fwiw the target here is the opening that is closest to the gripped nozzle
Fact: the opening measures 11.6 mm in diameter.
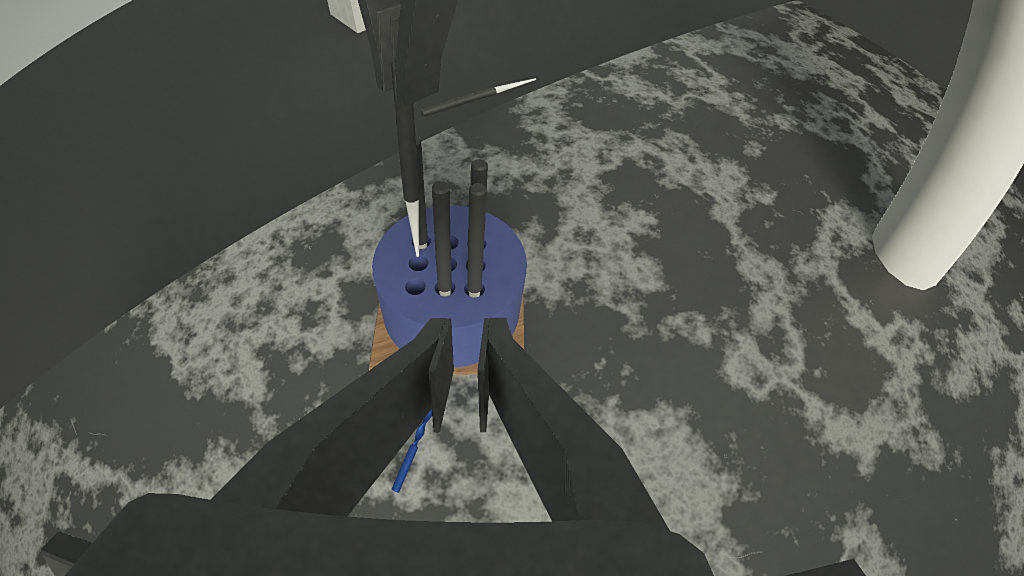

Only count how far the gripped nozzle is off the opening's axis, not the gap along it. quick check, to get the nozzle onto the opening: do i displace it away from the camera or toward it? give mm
away from the camera, 2.4 mm
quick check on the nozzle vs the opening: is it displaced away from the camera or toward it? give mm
toward the camera, 2.4 mm
